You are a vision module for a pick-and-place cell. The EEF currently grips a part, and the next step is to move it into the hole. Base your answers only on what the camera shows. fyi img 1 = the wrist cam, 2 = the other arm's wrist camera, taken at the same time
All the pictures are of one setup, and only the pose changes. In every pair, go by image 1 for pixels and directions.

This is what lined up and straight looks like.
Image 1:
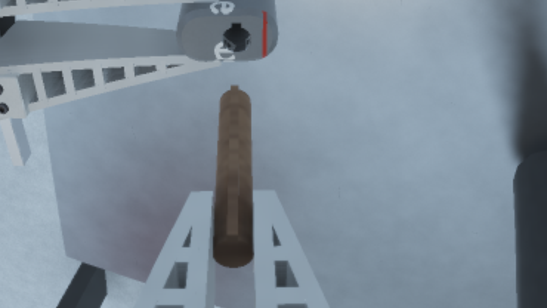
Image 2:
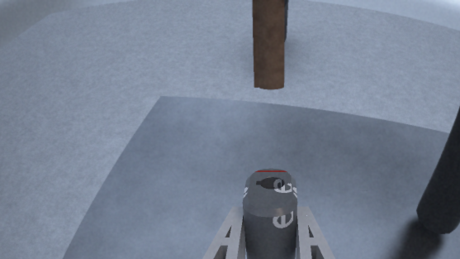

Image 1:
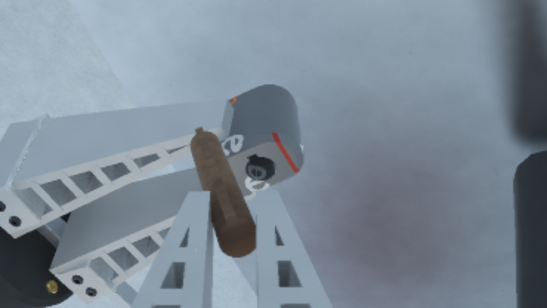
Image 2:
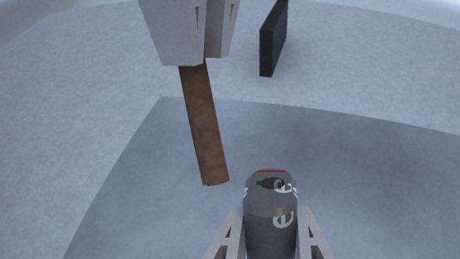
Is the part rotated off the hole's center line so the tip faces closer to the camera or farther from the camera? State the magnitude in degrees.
farther, 17.5°
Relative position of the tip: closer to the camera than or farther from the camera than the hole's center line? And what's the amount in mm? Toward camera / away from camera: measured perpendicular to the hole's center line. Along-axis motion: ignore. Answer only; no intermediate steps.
closer, 12 mm
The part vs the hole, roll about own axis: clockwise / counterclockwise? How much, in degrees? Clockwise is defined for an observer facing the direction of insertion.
clockwise, 11.9°
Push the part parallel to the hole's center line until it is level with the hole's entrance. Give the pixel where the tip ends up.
[205, 135]
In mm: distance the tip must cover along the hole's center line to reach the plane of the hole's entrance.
5 mm
